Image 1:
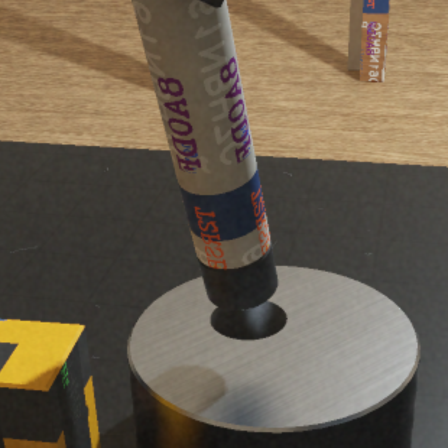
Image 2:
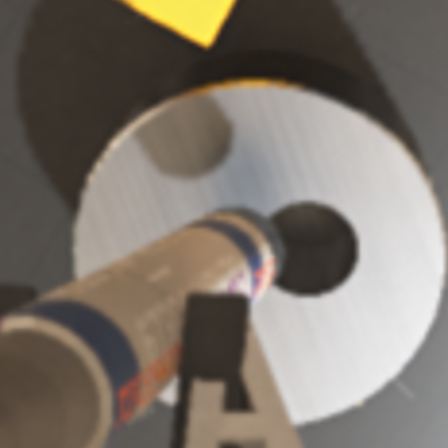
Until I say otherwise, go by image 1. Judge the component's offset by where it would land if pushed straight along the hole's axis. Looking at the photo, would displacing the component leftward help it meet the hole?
No

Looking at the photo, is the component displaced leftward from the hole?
Yes

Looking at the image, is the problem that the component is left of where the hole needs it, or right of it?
It's left of it.

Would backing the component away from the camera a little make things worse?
No

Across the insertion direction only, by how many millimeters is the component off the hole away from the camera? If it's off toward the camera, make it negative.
-12.5 mm

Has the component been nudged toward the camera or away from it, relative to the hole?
Toward it

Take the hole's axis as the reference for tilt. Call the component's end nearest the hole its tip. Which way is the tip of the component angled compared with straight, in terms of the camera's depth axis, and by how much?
Away from the camera, 10°

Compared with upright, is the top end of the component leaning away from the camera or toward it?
toward

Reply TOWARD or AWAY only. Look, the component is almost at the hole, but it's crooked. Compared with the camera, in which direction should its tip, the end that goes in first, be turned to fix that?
TOWARD

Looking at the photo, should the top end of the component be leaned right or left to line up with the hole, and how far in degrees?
Right, 8°

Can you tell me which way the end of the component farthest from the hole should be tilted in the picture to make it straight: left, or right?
Right
